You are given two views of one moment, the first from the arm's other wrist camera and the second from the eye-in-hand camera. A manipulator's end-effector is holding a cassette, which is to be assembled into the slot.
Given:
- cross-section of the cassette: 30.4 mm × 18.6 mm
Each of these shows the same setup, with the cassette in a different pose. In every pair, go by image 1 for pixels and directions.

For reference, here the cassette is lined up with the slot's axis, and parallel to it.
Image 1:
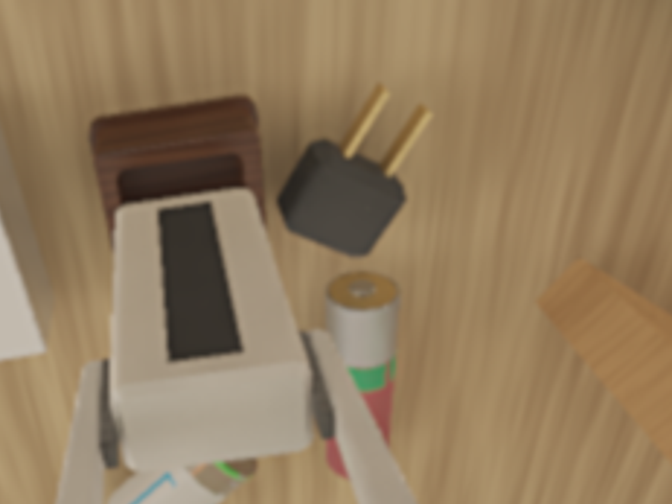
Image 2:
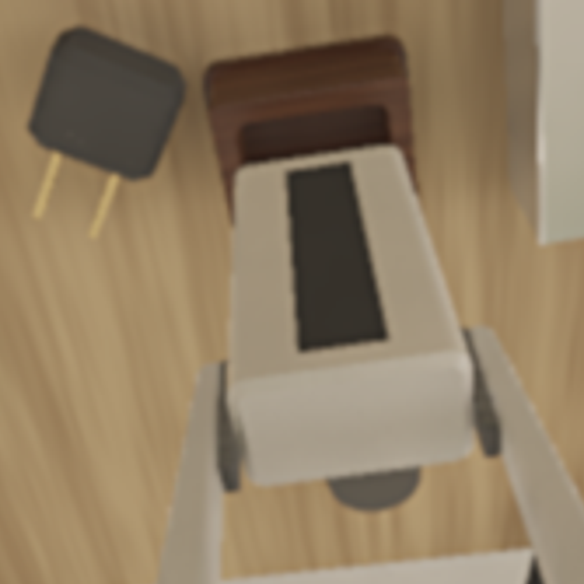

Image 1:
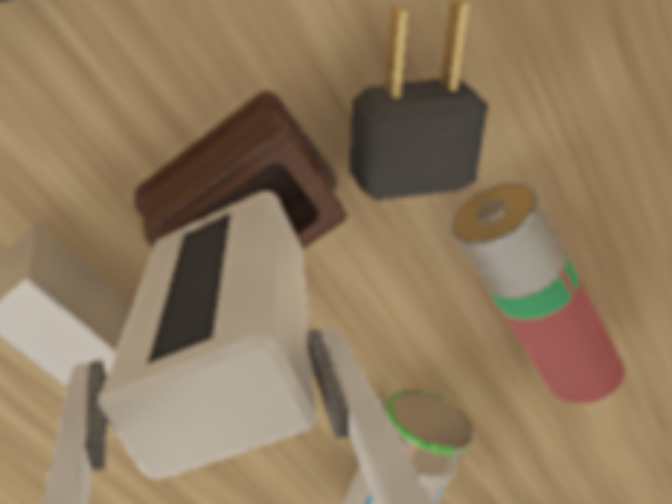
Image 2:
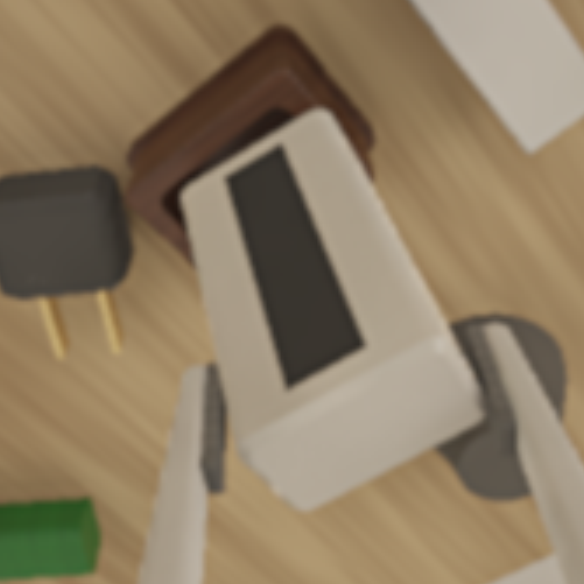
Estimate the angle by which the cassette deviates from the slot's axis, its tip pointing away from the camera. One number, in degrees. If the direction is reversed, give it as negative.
8.9
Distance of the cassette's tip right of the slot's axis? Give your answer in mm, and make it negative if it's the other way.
-5.2
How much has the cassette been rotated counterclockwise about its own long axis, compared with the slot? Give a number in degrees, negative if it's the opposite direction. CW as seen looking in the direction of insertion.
-9.6

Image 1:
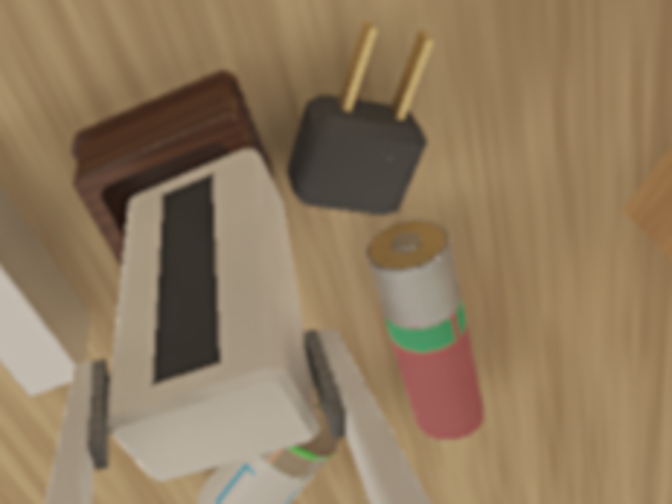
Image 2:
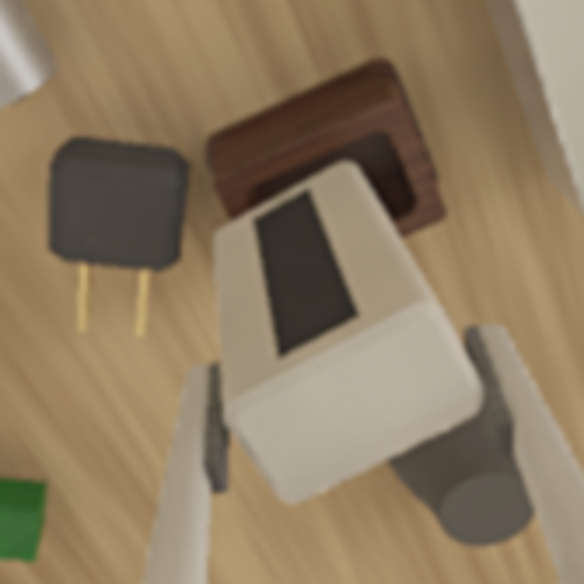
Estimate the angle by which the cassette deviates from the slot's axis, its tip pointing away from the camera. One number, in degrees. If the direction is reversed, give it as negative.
-4.7
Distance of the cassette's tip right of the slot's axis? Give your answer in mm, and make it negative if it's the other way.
7.0
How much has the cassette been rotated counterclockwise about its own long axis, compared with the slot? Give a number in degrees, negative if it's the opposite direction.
3.8

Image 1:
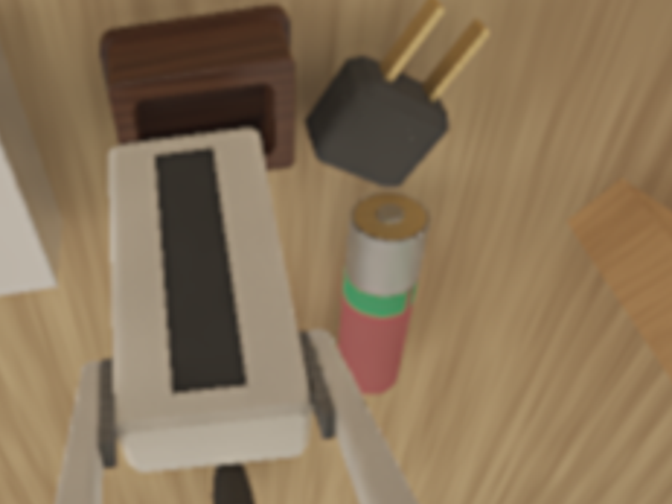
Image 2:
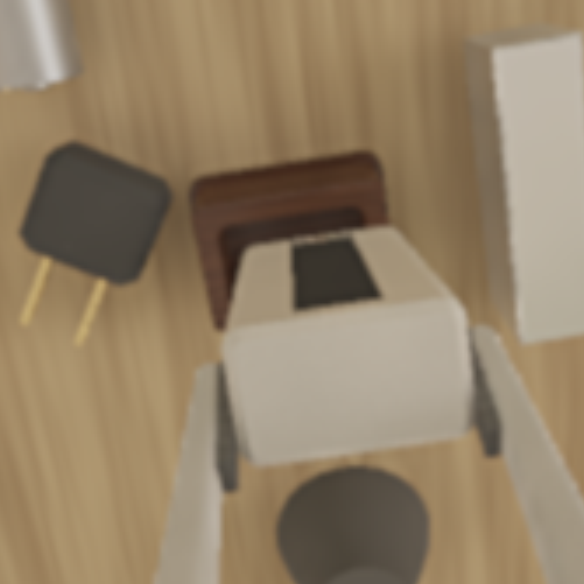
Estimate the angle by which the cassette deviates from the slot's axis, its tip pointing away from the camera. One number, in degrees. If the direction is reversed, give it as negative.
-8.2
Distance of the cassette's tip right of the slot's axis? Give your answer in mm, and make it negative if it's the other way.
-5.3
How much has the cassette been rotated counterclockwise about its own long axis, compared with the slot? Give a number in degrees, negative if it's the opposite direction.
-0.5
